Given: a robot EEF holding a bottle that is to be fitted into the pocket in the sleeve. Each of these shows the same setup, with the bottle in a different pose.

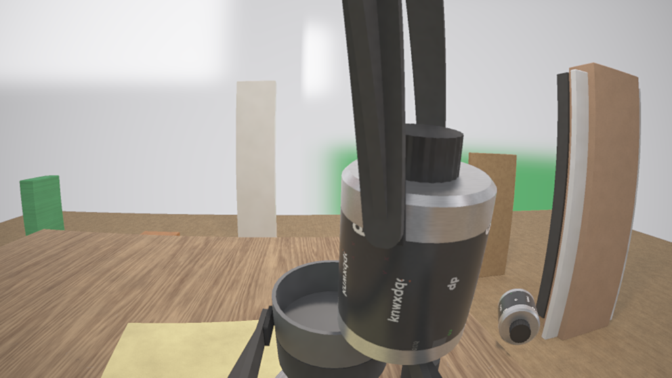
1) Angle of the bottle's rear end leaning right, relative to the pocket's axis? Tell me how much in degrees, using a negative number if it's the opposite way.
0
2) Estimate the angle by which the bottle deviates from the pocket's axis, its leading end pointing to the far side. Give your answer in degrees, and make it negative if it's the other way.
0
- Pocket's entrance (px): (334, 292)
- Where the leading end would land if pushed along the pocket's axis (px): (400, 322)
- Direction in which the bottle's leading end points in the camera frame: [-0.02, 0.94, 0.34]
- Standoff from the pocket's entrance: 0.2 mm

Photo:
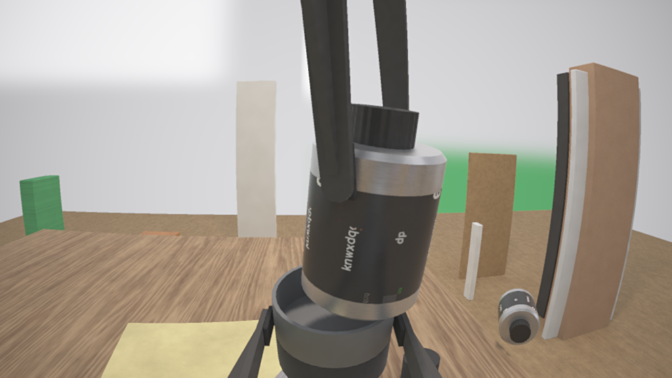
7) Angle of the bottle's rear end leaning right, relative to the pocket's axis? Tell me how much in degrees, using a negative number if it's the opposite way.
5
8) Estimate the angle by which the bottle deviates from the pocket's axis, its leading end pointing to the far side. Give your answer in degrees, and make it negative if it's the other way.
-4
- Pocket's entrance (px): (334, 292)
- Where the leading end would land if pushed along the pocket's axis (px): (359, 296)
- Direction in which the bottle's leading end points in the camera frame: [-0.10, 0.95, 0.28]
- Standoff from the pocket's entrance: 4.1 mm

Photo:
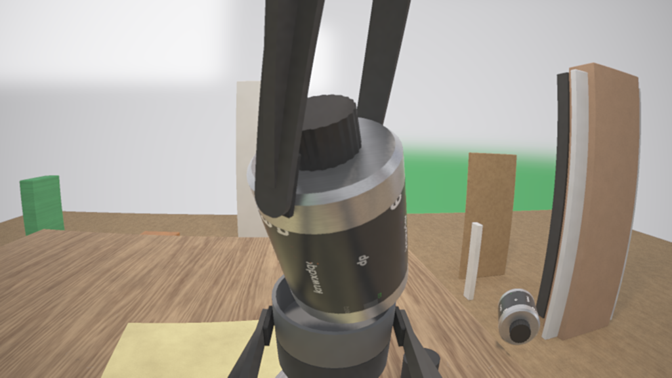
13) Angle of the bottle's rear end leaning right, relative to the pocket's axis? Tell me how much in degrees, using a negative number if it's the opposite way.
-10
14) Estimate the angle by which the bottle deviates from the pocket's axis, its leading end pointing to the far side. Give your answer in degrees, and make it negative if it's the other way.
17
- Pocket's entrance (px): (334, 292)
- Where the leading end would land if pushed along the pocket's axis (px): (348, 294)
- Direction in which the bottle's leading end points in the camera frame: [0.16, 0.79, 0.59]
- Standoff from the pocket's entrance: 8.8 mm

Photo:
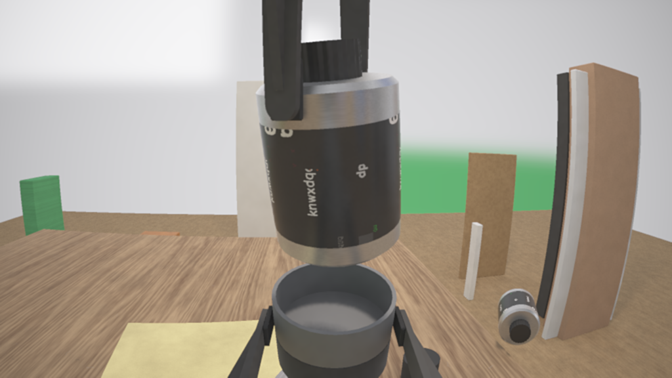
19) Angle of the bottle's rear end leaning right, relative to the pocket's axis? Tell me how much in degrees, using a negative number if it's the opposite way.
-5
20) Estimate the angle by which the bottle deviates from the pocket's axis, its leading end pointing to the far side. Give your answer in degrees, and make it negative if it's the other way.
3
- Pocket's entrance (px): (334, 292)
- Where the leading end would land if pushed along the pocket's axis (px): (337, 289)
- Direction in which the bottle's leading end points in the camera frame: [0.07, 0.92, 0.39]
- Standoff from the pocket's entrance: 25.4 mm

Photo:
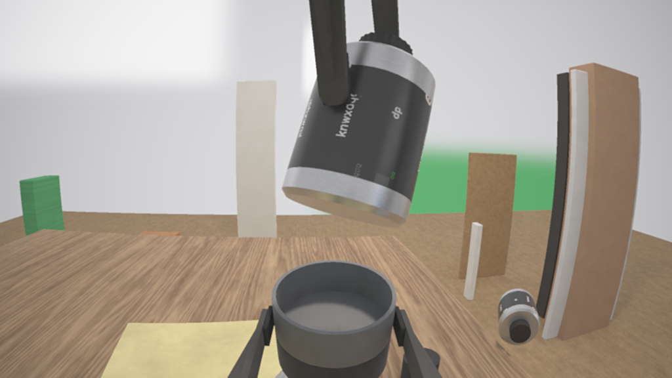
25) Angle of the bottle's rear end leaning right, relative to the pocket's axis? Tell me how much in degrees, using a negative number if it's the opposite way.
14
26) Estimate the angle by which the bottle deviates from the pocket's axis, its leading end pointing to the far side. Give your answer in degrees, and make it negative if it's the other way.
-29
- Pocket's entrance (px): (334, 292)
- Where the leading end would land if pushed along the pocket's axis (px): (339, 294)
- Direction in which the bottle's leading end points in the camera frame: [-0.26, 0.95, -0.16]
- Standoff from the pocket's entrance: 36.0 mm

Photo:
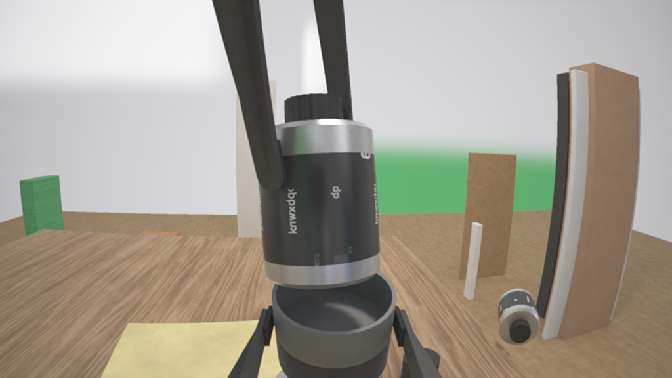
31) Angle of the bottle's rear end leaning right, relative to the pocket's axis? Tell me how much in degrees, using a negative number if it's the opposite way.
-4
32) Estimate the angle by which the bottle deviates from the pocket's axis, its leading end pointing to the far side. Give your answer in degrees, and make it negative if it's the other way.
-19
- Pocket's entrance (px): (334, 292)
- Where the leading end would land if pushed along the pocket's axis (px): (323, 288)
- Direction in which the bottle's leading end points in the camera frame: [0.06, 1.00, 0.01]
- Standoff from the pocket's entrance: 7.4 mm

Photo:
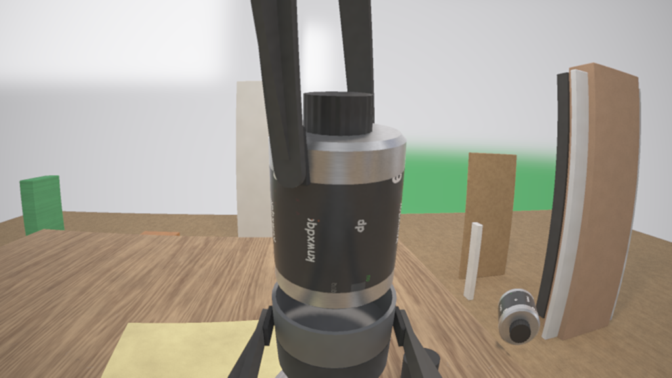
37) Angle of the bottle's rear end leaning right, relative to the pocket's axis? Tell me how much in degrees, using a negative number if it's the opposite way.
0
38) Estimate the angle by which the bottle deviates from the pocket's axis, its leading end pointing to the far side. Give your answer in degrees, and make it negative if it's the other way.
0
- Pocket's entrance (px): (334, 292)
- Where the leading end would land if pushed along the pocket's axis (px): (334, 292)
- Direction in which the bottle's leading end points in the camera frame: [-0.02, 0.94, 0.34]
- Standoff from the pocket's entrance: 8.1 mm

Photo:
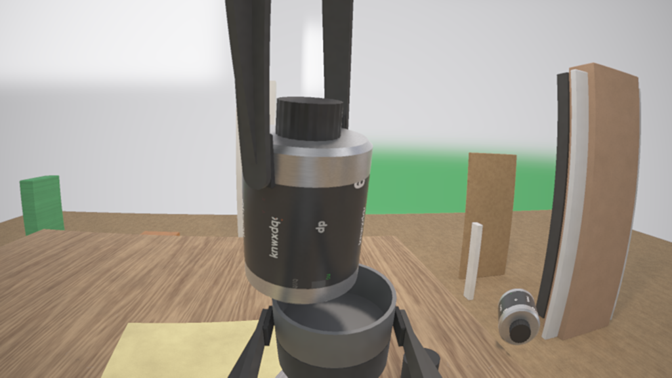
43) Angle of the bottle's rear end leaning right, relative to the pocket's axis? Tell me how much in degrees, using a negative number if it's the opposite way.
3
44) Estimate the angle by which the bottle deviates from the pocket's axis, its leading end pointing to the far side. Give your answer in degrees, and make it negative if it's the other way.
1
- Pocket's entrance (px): (334, 292)
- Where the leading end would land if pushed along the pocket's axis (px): (301, 283)
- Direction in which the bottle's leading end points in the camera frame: [-0.08, 0.94, 0.34]
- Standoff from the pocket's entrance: 5.6 mm
